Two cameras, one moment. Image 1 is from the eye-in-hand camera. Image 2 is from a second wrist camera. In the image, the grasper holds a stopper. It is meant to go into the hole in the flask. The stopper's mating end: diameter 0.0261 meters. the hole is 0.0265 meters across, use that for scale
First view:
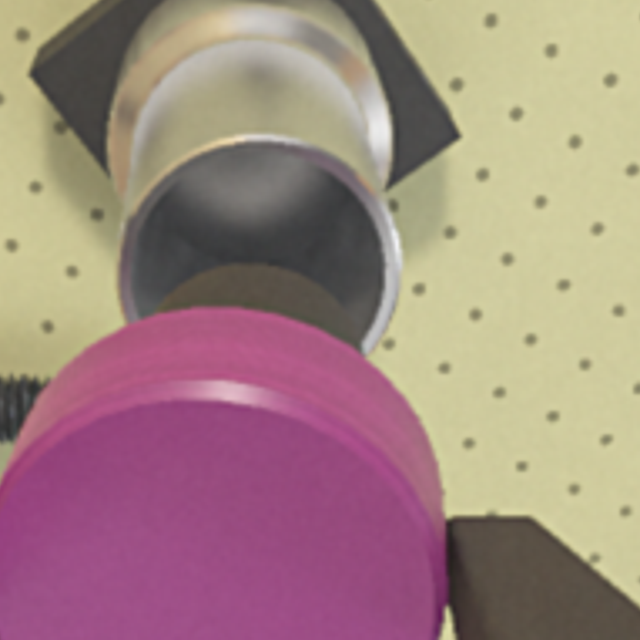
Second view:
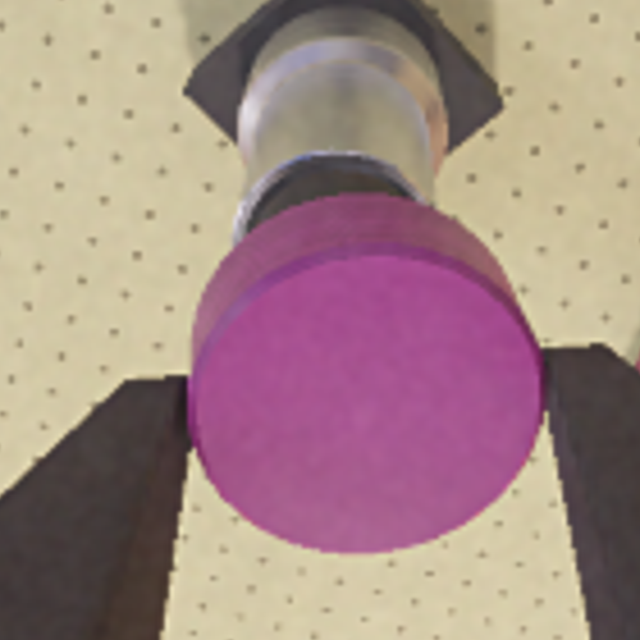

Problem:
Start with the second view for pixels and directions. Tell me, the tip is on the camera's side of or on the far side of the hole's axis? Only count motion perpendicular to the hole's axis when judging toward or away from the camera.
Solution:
Camera's side
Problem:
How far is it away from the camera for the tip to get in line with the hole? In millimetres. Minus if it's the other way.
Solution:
+5.3
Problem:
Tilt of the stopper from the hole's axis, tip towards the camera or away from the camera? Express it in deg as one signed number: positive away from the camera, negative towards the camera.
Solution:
+2
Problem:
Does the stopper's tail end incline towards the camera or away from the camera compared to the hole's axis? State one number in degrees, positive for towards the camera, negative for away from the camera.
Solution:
+2
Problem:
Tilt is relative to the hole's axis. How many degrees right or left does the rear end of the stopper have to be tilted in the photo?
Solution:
6° left.
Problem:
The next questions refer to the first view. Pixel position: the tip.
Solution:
(252, 371)
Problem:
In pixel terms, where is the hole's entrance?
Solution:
(258, 278)
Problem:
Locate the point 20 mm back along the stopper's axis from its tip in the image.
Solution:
(233, 468)
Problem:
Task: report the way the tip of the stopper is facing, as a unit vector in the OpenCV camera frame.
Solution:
[0.10, -0.51, 0.86]
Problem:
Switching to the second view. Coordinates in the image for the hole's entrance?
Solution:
(336, 250)
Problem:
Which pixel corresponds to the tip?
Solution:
(337, 252)
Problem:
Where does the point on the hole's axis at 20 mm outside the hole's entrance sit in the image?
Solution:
(333, 318)
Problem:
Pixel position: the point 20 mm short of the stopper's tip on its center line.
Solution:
(351, 320)
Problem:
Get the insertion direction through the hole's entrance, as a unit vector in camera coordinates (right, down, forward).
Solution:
[0.00, -0.51, 0.86]
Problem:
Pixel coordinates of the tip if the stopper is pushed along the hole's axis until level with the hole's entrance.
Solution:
(339, 215)
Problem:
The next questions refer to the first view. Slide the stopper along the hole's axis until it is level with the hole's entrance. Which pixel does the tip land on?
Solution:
(249, 325)
